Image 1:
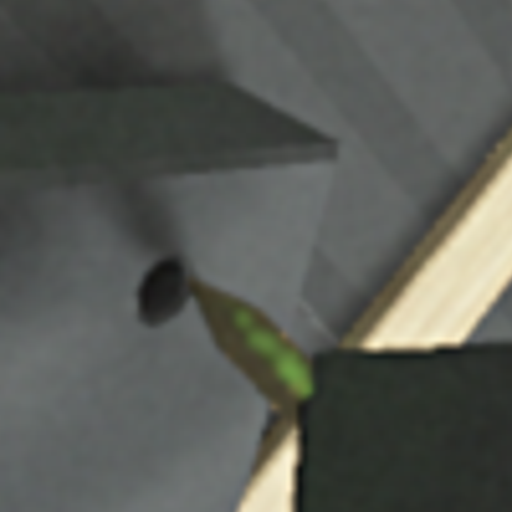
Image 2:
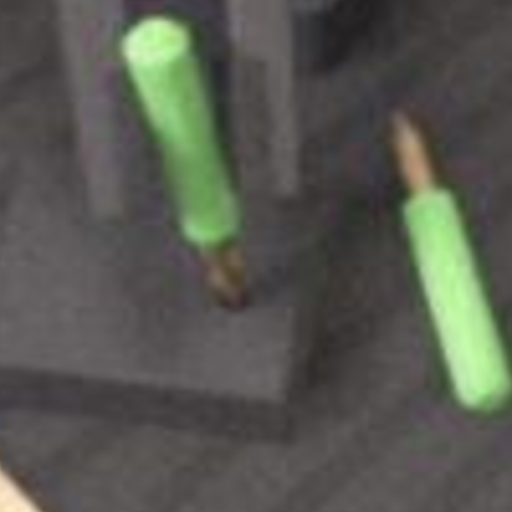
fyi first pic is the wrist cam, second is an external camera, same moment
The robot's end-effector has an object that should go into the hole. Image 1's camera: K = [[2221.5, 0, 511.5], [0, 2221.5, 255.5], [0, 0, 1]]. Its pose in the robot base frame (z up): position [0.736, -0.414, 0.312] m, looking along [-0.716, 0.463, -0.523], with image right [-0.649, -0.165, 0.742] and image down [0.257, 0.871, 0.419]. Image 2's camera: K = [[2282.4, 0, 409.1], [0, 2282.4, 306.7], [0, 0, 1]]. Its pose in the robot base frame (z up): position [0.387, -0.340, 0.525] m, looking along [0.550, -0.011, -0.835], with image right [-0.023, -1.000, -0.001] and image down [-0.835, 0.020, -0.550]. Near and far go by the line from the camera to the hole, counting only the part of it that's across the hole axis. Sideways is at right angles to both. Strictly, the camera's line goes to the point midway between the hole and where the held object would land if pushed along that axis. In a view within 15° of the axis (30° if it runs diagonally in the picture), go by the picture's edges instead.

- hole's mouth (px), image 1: (165, 290)
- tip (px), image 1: (189, 279)
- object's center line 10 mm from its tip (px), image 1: (253, 342)
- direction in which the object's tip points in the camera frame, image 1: [-0.64, -0.56, 0.53]
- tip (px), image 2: (238, 306)
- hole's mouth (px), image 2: (236, 294)
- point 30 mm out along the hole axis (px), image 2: (224, 195)
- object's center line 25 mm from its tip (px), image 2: (209, 213)
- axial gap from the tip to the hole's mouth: 0.0002 m
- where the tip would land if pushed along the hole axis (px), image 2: (238, 306)
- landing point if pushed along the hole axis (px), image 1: (187, 278)
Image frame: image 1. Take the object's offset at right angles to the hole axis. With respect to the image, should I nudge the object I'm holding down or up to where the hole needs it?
down
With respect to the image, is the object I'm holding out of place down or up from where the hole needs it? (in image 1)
up
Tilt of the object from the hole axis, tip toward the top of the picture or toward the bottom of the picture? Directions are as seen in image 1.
up
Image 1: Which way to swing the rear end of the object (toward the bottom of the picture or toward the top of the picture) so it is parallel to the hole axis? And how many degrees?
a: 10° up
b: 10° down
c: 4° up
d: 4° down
a
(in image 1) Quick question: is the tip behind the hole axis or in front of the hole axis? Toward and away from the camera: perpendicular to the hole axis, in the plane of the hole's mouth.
behind
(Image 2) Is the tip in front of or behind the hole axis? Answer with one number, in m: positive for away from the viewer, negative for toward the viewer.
-0.0027
